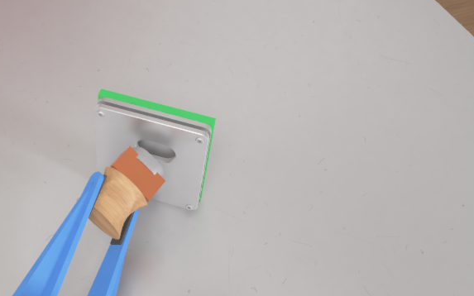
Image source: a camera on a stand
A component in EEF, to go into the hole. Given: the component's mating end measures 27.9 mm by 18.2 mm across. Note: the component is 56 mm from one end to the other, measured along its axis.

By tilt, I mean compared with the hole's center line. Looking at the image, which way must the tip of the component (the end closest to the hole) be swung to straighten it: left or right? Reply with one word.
left
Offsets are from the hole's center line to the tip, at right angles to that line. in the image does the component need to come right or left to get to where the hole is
right
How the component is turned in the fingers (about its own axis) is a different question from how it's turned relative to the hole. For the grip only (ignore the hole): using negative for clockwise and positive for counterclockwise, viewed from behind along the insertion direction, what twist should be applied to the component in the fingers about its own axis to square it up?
-27°
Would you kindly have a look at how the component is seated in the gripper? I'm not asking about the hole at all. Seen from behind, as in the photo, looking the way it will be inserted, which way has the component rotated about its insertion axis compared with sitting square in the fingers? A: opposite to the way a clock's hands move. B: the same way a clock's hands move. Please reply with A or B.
A
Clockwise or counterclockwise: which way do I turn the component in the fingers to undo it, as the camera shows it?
clockwise
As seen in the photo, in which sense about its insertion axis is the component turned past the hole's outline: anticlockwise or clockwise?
clockwise
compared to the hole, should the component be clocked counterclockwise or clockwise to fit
counterclockwise
